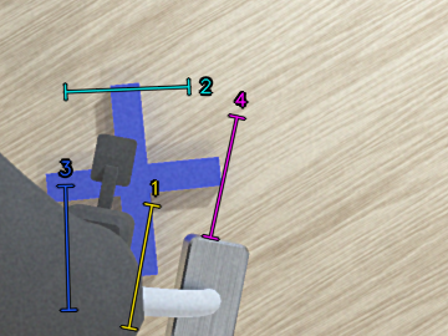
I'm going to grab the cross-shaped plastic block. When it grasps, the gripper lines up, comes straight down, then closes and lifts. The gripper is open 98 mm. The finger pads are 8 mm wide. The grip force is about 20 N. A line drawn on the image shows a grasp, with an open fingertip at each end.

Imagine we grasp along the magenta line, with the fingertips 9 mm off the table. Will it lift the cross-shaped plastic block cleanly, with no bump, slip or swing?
No.
